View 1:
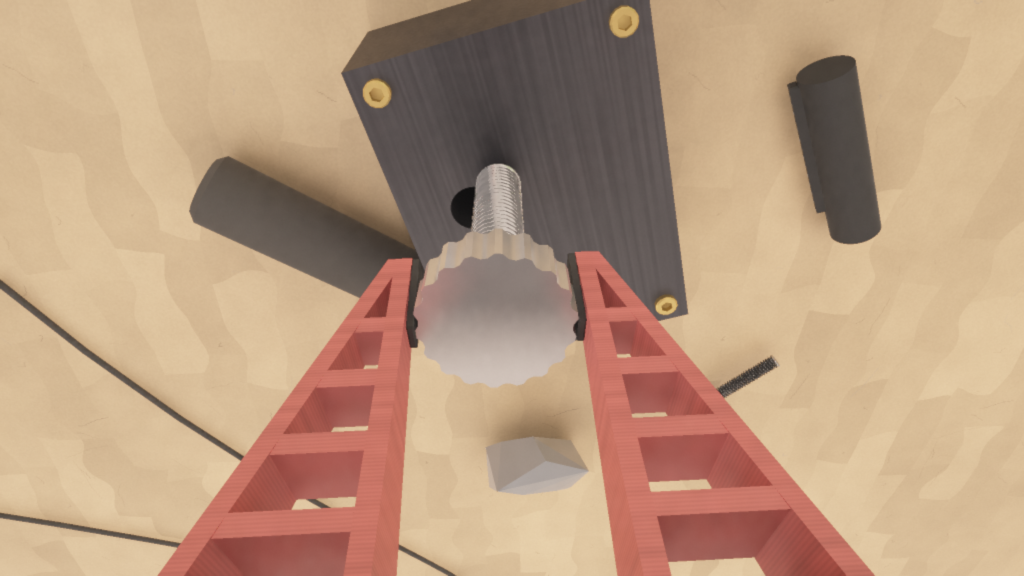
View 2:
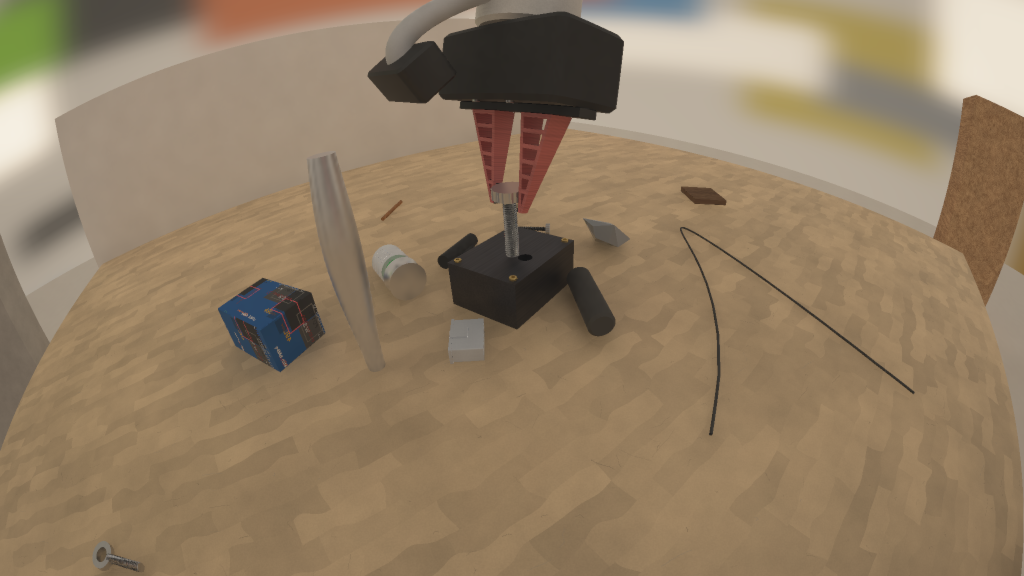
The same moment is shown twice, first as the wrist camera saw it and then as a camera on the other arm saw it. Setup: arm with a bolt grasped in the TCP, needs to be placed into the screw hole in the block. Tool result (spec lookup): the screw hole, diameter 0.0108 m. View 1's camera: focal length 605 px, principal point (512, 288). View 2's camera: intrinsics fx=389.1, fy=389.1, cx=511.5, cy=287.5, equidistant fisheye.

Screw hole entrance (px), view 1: (474, 208)
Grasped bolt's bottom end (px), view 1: (498, 184)
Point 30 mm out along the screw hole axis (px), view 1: (473, 282)
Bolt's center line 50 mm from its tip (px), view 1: (496, 317)
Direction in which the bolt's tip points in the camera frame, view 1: [-0.01, -0.54, 0.84]
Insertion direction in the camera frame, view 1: [-0.05, -0.57, 0.82]
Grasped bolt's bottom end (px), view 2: (512, 254)
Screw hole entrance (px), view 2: (525, 257)
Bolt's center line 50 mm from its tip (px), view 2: (508, 190)
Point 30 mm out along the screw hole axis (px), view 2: (523, 219)
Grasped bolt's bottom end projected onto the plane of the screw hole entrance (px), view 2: (512, 258)
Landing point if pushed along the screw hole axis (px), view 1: (497, 178)

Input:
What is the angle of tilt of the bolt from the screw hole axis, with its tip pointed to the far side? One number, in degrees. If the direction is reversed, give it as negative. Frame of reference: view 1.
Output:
2.3

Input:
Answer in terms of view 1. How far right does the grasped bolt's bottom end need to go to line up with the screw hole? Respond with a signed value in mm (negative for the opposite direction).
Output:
-5.5

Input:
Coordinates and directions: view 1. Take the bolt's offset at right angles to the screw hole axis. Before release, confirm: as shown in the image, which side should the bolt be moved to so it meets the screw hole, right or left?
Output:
Left

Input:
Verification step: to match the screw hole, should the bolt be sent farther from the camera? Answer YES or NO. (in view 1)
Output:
YES
